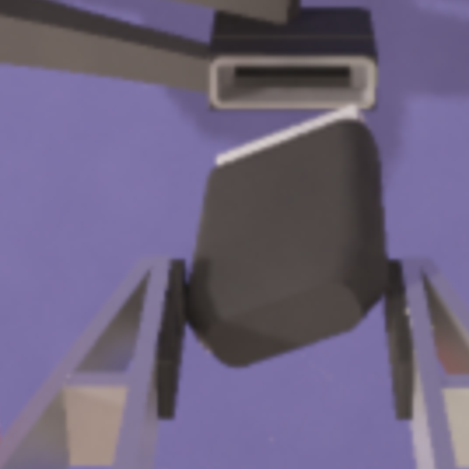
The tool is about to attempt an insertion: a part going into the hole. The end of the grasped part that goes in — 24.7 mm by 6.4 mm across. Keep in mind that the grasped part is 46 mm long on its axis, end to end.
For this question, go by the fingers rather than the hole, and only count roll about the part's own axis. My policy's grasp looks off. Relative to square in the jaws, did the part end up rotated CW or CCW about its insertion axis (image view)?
CCW

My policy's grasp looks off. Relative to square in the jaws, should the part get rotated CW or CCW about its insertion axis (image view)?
CW
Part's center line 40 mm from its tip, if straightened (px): [294, 286]
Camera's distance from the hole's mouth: 20.5 cm
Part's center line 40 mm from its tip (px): [285, 297]

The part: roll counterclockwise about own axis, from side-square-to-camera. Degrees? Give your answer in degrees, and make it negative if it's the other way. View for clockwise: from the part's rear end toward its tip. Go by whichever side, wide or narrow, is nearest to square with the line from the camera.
27
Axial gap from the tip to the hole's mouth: 11.4 mm

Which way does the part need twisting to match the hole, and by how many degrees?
Clockwise, 24°
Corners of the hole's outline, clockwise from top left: [216, 63], [369, 64], [368, 103], [216, 102]

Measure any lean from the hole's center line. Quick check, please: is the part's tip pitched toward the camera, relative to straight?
Yes

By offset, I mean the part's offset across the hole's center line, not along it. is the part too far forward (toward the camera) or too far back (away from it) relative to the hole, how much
too far back, 5.9 mm
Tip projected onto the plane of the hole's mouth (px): [293, 115]
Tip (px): [293, 146]
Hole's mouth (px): [292, 83]
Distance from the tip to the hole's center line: 5.9 mm
